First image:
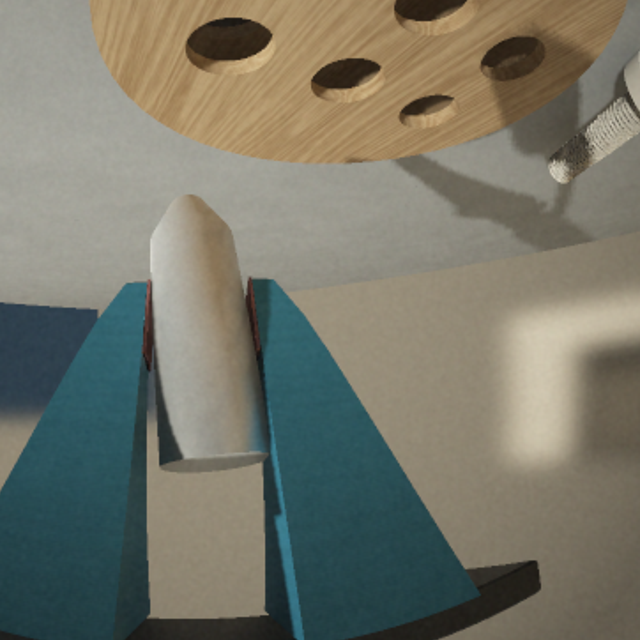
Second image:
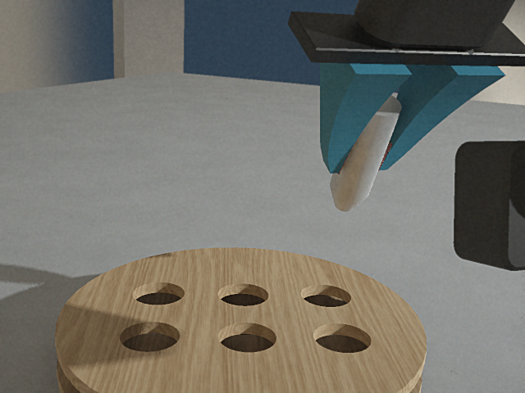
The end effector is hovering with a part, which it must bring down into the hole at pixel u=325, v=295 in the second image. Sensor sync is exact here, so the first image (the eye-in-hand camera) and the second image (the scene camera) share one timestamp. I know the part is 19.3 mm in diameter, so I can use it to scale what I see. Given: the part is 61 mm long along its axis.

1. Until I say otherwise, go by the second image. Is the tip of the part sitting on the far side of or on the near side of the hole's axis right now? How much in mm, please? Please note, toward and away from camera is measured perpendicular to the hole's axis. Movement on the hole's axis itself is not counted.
16.5 mm to the far side

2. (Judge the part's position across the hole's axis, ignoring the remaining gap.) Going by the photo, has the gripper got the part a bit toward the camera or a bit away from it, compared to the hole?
A bit away from the camera, 16.5 mm.

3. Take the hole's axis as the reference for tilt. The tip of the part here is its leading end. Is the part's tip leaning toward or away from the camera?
It's leaning away from the camera.

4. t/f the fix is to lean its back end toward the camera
false

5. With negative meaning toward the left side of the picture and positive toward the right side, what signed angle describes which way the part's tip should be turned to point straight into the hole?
+10°

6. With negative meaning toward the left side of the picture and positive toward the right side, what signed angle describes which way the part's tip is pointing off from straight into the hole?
-10°
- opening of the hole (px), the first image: [230, 48]
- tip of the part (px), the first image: [187, 207]
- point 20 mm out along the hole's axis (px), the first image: [236, 109]
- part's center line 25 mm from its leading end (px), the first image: [197, 291]
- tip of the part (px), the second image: [343, 205]
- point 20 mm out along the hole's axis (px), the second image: [329, 257]
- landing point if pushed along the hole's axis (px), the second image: [336, 282]
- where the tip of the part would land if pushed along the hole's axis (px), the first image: [185, 75]

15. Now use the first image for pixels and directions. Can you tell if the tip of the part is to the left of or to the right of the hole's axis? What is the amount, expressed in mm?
13.1 mm left

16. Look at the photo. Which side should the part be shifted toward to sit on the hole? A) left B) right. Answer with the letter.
B
